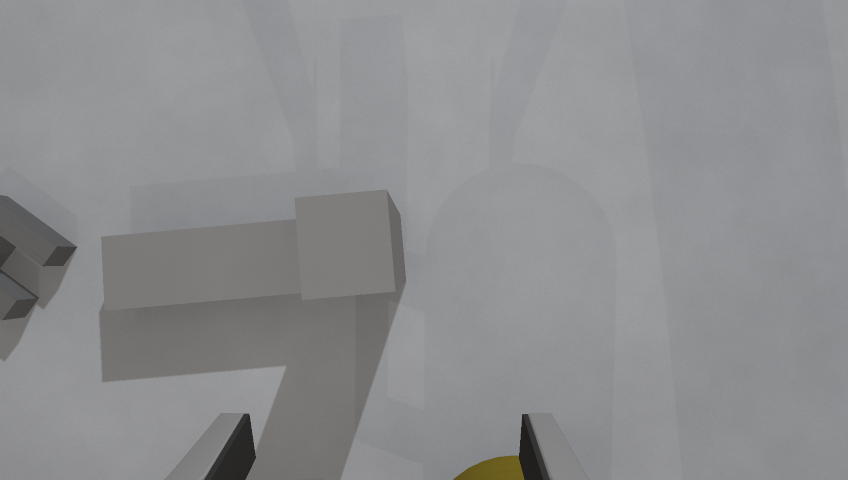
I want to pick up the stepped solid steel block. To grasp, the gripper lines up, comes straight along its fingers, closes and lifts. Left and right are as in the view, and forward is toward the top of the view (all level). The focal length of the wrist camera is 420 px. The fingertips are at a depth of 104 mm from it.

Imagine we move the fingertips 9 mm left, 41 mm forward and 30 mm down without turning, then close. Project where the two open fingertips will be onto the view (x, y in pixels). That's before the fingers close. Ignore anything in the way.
[266, 268] and [470, 268]

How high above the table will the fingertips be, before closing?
30 mm

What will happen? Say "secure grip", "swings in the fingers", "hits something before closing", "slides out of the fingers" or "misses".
secure grip
